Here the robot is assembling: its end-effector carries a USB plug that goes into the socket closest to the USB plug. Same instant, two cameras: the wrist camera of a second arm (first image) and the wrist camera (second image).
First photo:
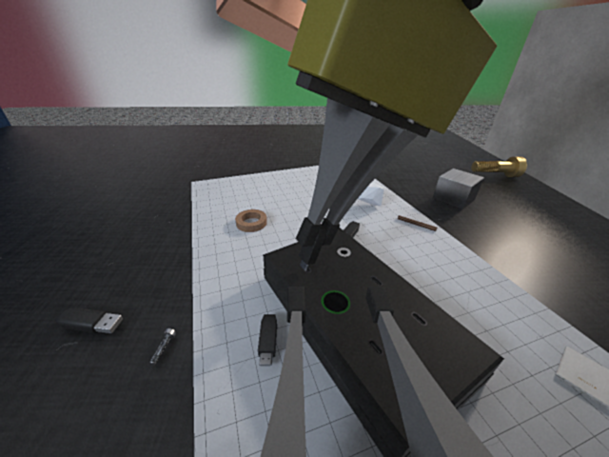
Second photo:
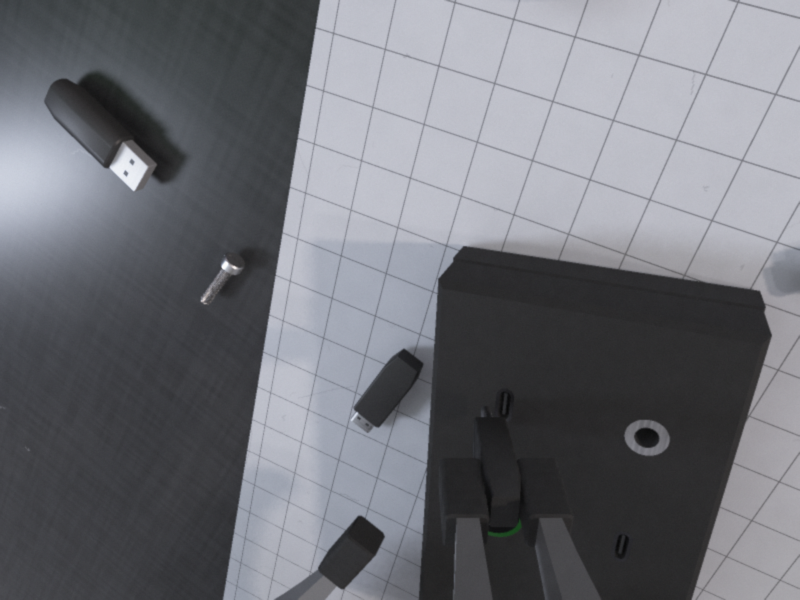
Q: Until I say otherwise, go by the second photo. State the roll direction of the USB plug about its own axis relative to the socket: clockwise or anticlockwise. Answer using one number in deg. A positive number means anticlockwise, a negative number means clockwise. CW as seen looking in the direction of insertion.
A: 2
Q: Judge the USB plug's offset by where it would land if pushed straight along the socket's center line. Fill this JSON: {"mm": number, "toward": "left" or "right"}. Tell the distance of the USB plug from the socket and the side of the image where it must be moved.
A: {"mm": 3.2, "toward": "right"}
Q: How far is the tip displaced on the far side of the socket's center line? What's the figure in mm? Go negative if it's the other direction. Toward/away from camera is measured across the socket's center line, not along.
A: 3.4
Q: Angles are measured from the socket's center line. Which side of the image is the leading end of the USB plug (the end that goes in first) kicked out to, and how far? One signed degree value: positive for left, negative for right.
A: 20°
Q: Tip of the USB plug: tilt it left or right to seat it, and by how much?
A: Right by 20°
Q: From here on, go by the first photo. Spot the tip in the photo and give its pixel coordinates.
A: (303, 267)
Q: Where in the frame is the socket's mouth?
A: (306, 268)
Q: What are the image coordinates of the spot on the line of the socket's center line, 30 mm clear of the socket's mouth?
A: (307, 236)
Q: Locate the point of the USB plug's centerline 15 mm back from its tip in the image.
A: (310, 250)
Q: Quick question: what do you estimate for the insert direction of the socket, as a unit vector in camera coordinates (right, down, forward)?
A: [0.00, 0.83, 0.56]
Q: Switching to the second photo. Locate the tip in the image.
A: (485, 418)
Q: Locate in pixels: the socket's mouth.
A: (504, 405)
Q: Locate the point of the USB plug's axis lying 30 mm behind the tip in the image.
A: (501, 495)
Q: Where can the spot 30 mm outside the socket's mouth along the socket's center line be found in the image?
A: (476, 473)
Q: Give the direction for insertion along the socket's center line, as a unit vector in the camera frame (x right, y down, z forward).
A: [0.35, -0.38, 0.86]
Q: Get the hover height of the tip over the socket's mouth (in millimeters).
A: 4.3 mm
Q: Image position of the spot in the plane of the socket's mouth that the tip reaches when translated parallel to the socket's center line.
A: (489, 410)
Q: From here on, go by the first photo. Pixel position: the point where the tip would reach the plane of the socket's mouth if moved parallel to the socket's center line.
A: (303, 272)
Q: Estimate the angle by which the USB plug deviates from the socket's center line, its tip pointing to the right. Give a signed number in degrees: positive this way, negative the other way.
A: -17
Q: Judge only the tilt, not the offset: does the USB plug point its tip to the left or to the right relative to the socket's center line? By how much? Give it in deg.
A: left, 17°
